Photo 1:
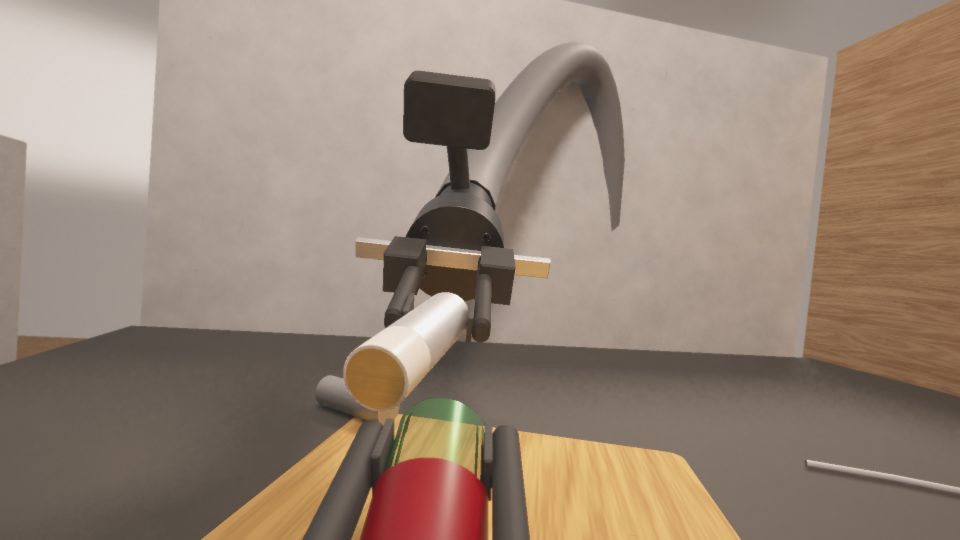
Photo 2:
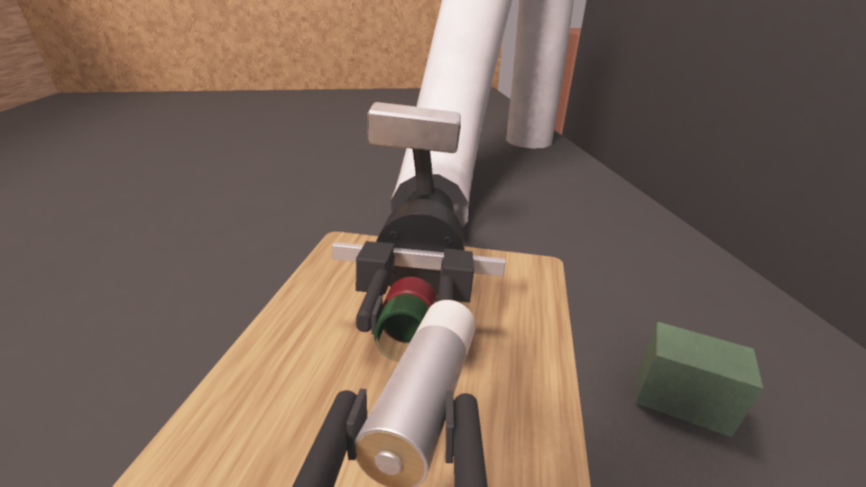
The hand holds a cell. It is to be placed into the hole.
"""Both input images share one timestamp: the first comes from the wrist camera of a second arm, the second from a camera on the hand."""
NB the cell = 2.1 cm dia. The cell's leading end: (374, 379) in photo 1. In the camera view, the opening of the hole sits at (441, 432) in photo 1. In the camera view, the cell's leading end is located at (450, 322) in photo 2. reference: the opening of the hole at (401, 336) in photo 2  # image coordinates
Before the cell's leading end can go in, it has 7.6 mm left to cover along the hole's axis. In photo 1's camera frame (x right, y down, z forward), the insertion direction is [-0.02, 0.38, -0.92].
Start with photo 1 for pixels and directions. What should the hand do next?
Tilt the cell's back end 14.8° to the left and 7.9° toward the viewer, pivoting on its leading end. Shift the cell 23 mm to the right and 7 mm away from the viewer. Then slide it straight in.
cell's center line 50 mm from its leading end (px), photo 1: (431, 328)
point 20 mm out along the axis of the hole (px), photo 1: (447, 389)
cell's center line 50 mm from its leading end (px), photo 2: (413, 407)
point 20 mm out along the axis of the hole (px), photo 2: (395, 357)
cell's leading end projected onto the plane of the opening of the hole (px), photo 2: (450, 315)
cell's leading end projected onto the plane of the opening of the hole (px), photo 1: (368, 395)
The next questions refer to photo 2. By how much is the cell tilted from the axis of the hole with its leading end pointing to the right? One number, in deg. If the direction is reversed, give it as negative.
+11.9
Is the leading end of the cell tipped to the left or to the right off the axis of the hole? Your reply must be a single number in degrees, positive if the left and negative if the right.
-11.9
